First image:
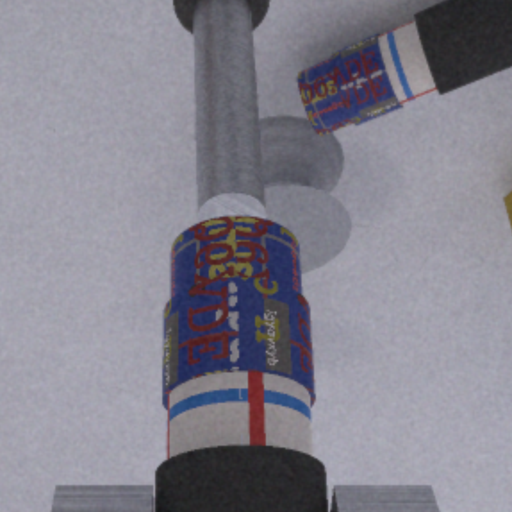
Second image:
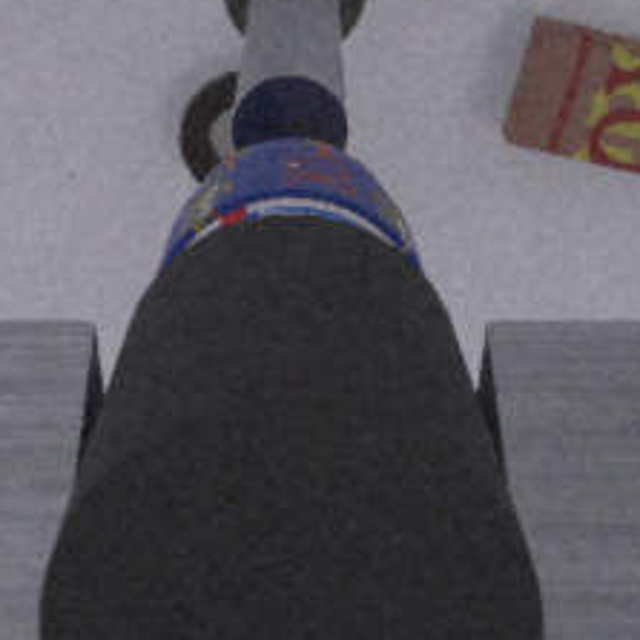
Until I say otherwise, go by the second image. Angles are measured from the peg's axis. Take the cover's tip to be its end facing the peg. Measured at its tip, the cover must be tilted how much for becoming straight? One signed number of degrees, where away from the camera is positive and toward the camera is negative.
-8°
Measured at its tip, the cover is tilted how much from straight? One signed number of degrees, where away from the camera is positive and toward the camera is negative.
+8°
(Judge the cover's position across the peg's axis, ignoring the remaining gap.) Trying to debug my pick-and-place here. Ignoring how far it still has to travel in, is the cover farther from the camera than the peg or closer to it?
Farther
